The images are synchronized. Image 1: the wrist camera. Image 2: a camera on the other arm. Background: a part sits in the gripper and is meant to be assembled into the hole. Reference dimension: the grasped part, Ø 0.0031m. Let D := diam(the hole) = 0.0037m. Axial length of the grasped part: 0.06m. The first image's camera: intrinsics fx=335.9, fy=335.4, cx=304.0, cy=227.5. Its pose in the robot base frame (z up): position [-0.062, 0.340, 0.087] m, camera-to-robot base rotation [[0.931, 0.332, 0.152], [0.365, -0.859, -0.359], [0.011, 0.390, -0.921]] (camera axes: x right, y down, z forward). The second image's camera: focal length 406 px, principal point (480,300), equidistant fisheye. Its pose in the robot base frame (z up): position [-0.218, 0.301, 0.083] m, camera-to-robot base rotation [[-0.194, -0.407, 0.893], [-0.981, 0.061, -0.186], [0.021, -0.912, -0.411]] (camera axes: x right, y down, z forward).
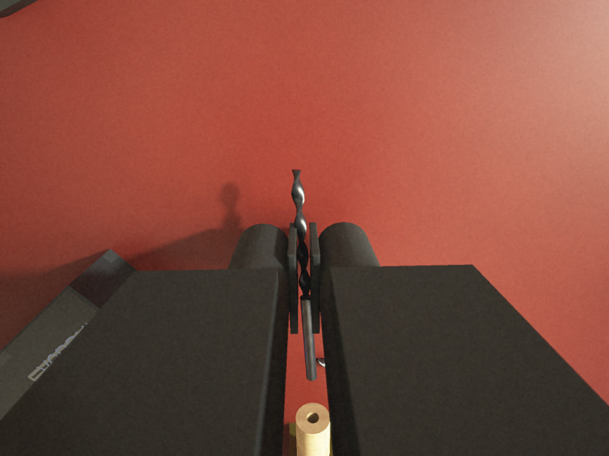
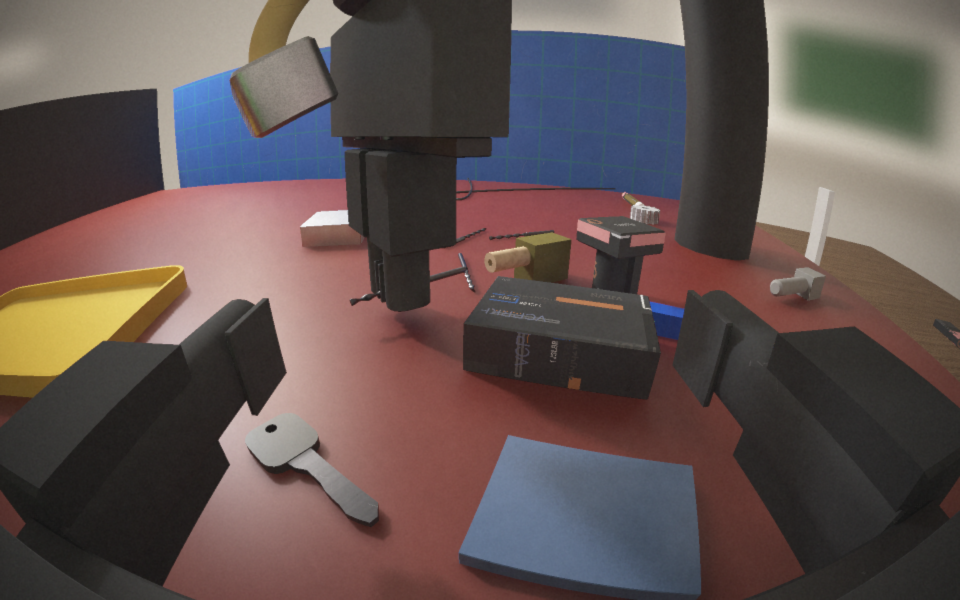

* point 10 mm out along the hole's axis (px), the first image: (312,393)

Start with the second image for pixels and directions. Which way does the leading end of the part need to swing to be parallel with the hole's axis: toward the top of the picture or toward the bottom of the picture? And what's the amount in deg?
down, 4°

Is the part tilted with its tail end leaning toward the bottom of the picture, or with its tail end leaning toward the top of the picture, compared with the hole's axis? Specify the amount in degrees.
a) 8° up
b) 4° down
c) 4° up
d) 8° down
b
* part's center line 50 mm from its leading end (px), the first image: (299,210)
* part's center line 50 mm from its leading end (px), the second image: (370,296)
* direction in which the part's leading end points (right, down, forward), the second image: [0.80, -0.27, 0.53]
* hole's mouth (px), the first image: (312,417)
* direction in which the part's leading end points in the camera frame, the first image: [0.07, 0.94, 0.34]
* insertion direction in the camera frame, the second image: [0.83, -0.21, 0.51]
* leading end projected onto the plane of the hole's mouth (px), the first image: (312,415)
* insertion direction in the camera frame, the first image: [0.02, 0.92, 0.39]
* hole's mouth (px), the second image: (490,262)

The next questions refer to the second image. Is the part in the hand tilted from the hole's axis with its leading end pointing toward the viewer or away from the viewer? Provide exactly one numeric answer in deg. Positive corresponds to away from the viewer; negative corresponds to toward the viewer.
2

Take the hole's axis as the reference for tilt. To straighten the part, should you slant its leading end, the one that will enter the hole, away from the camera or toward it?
toward
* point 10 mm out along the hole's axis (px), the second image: (473,266)
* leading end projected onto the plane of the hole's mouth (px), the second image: (490,264)
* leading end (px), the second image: (464,269)
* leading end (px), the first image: (311,377)

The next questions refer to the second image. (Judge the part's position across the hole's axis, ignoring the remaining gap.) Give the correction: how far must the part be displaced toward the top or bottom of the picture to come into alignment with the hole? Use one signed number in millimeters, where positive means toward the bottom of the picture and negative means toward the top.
-0.7 mm

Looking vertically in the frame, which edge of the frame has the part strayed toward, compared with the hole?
The bottom edge

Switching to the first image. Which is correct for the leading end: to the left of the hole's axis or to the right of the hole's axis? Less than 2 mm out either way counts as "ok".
ok

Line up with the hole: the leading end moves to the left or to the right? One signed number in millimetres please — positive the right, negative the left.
0.2
